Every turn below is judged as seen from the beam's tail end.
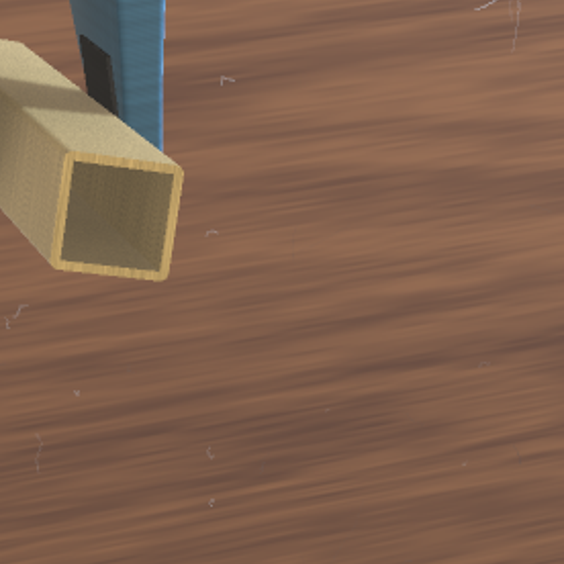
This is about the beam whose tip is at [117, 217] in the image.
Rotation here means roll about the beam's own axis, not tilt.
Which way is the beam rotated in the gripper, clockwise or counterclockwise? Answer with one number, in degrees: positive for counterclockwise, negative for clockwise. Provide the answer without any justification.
17

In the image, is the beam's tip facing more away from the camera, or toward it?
Toward

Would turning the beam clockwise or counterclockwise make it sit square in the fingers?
Clockwise
